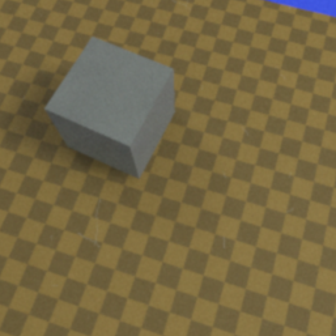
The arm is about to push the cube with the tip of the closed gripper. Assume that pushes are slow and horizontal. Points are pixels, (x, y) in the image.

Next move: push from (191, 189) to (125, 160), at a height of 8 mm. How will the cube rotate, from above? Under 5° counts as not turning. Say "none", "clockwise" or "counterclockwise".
clockwise
